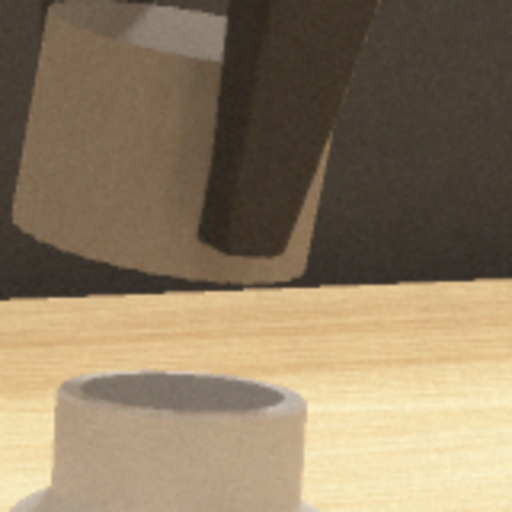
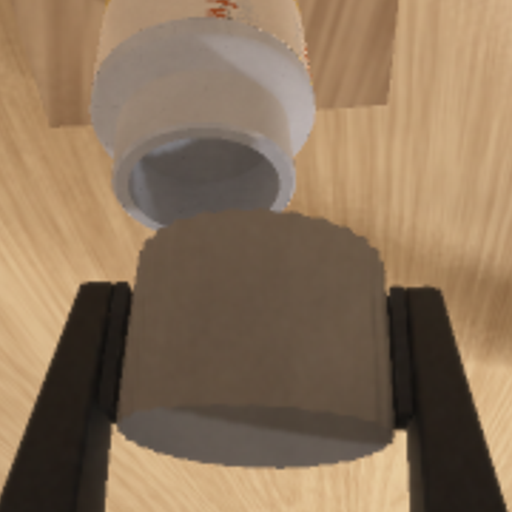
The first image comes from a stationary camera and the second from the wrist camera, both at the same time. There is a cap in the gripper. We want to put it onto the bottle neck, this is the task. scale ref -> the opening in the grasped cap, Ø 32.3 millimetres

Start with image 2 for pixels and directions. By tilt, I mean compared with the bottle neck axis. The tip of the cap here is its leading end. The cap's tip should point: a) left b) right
a
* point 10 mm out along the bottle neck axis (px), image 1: (186, 310)
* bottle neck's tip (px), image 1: (181, 392)
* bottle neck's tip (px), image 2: (204, 189)
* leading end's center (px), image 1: (157, 242)
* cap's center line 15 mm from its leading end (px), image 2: (257, 366)
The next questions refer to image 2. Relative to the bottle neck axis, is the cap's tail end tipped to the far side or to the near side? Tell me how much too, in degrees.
5.1° to the far side
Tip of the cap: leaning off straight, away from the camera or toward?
Toward
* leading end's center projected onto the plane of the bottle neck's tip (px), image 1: (150, 380)
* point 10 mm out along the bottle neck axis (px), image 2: (205, 239)
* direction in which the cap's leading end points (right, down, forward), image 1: [-0.17, 0.95, 0.27]
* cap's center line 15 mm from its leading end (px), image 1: (180, 122)
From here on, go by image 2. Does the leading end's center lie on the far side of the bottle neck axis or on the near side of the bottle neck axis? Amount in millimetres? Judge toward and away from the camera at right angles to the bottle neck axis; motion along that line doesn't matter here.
0.5 mm to the near side
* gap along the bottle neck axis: 17.0 mm
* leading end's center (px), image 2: (261, 272)
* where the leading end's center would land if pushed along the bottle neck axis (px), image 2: (253, 185)
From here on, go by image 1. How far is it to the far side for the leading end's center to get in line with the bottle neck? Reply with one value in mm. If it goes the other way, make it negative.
-7.1
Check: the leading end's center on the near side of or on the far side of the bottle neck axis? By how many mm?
7.1 mm to the far side
